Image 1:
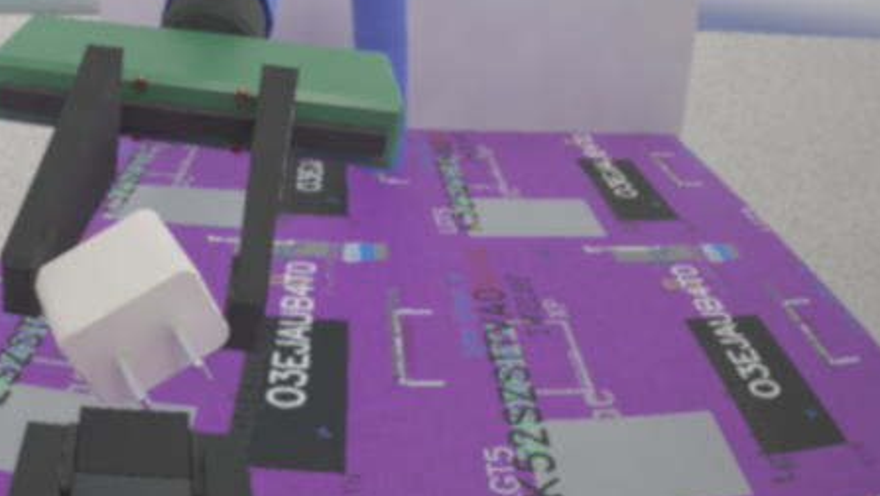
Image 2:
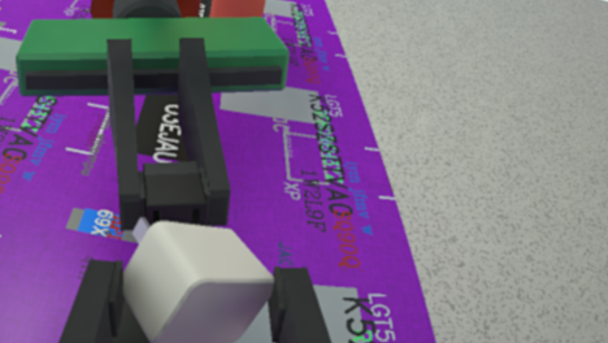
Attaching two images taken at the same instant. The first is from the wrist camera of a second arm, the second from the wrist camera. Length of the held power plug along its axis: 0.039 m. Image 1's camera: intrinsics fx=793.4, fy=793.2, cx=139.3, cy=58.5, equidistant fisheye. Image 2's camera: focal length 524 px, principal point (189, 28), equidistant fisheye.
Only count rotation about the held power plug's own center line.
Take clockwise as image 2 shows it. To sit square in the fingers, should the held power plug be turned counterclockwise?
Yes
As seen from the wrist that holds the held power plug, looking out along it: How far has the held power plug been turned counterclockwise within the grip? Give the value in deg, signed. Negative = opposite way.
-29
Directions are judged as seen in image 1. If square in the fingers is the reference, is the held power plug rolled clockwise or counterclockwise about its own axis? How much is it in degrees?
Counterclockwise, 29 degrees
